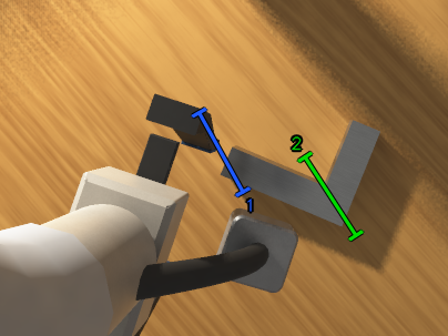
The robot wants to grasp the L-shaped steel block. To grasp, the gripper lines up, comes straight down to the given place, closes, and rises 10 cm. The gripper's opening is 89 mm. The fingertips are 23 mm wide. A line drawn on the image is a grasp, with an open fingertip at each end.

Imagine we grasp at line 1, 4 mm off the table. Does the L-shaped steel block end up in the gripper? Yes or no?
No
